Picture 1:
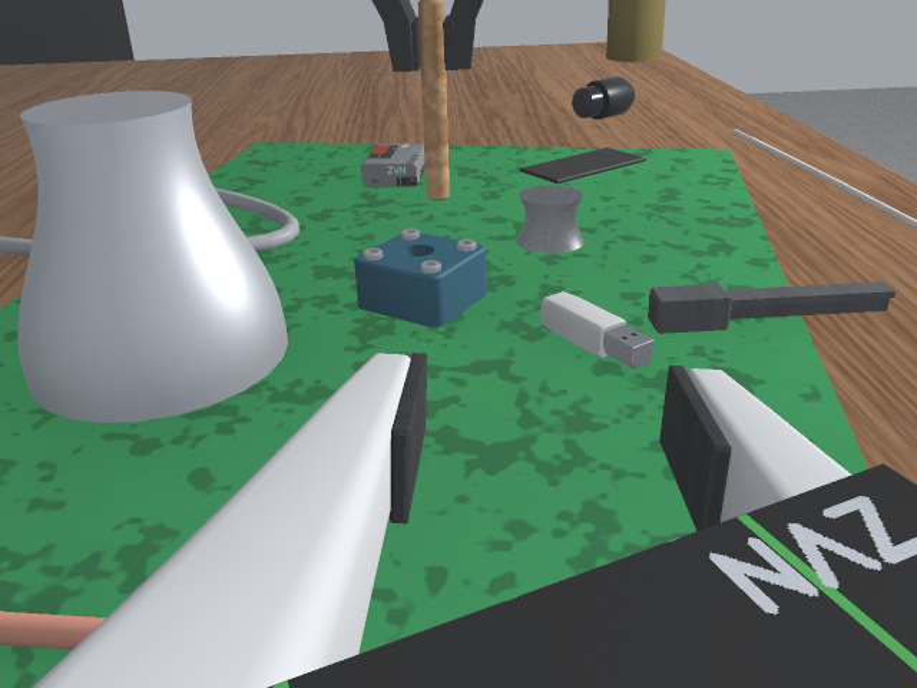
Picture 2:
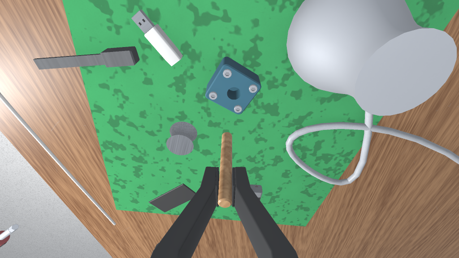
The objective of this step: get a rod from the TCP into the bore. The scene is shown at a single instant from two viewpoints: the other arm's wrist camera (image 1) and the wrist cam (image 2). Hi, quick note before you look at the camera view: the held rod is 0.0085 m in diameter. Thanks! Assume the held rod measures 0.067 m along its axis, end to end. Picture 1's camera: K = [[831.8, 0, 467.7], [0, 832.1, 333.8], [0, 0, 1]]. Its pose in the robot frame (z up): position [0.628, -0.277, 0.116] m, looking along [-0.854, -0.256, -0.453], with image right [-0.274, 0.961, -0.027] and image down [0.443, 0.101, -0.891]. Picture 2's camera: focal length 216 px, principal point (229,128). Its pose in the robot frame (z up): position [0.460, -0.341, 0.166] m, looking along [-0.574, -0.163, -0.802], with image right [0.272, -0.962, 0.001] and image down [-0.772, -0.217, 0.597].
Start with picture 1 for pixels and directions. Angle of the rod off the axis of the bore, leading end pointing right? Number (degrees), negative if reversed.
0

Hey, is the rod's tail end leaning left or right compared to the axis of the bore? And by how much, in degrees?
0°

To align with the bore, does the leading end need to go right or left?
Left

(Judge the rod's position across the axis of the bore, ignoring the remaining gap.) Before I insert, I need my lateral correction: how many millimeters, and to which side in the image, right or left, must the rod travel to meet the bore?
7.7 mm, left

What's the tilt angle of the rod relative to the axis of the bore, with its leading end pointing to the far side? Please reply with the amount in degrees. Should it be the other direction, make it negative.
2

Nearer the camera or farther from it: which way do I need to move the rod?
Nearer the camera.
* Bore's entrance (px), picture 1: (418,250)
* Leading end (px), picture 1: (437,197)
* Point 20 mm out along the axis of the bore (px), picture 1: (414,191)
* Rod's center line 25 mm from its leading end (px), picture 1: (435,129)
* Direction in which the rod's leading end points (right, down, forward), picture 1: [0.02, 0.88, 0.48]
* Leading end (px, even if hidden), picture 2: (227,135)
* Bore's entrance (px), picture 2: (234,93)
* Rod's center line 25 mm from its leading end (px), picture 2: (226,155)
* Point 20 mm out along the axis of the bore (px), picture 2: (234,107)
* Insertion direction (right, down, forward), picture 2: [0.00, -0.60, 0.80]
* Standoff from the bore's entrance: 6.4 mm
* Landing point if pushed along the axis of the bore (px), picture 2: (227,130)
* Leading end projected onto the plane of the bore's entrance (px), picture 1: (438,214)
